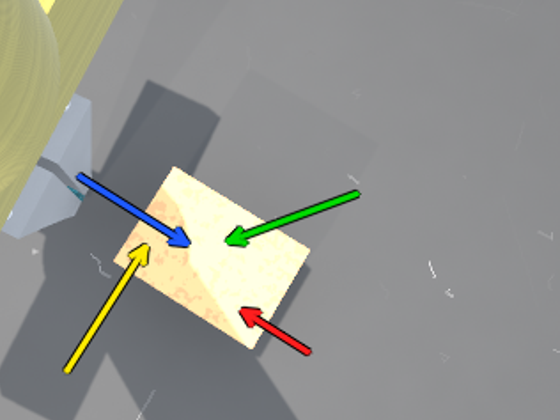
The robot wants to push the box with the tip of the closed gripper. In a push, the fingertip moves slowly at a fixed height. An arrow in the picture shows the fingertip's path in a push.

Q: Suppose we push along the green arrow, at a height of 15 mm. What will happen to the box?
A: It slides along with almost no turn.
